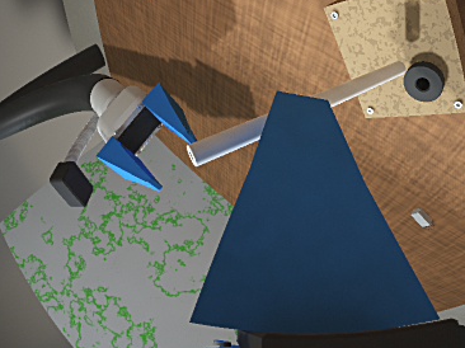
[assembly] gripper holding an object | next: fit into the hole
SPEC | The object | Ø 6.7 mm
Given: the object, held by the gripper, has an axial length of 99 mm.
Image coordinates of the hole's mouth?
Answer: (422, 84)
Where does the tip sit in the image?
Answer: (399, 67)
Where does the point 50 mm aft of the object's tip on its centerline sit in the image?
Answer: (319, 102)
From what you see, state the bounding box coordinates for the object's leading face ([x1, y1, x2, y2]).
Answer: [394, 60, 405, 74]
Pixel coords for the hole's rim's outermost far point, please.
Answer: (419, 89)
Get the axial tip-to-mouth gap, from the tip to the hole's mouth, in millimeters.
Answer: 5.2 mm
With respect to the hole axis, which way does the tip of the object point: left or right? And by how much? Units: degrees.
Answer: Right, 19°
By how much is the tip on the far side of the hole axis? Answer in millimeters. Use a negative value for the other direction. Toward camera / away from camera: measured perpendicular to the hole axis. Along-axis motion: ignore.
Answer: -4.8
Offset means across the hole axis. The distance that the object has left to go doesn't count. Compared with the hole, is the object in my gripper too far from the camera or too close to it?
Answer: It's too close to the camera.
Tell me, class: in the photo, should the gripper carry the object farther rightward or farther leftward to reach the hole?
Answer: It should carry it farther rightward.
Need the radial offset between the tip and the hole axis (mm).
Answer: 14.5 mm
